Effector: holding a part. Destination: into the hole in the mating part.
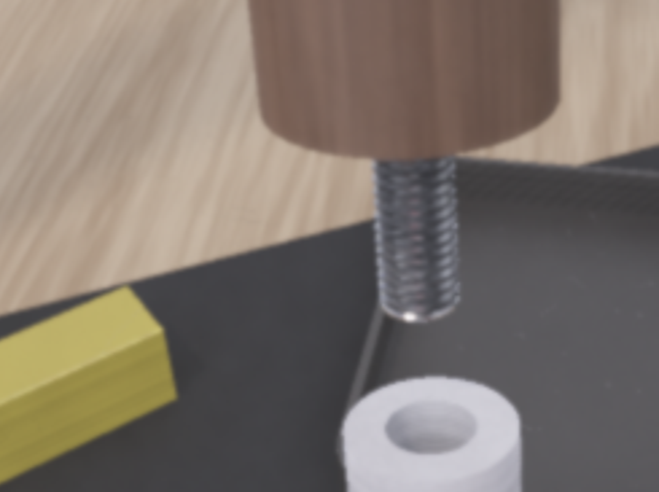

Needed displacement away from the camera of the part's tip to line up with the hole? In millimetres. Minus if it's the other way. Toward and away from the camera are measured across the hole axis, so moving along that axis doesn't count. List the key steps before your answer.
Leading end at x=419, y=302, hole at x=431, y=426
Gap along the axis ≈ 8.8 mm
Pushed straight in, it lands at x=425, y=401
Its miss has a component of 26.0 px away from the camera
Scale that way ≈ 7.53 px/mm
Offset = 26.0 / 7.53 = 3.5 mm
Answer: -3.5

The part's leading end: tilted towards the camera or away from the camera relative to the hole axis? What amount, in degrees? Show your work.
Leading end at x=419, y=302
20 mm back along its center line: x=406, y=45
If it were straight, that would be at x=406, y=45
The difference has a component of 0.0 px away from the camera
At about 4.92 px/mm, that's 0.0 / 4.92 = 0.0 mm
Its tail end leans asin(0.0 / 20) = 0° that way
Answer: 0 degrees
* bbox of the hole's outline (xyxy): [385, 400, 477, 454]
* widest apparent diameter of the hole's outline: 93 px
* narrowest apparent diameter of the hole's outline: 54 px
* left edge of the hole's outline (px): x=384, y=428
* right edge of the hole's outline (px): x=477, y=424
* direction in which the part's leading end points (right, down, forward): [0.05, 0.88, 0.47]
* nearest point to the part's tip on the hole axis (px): x=426, y=326
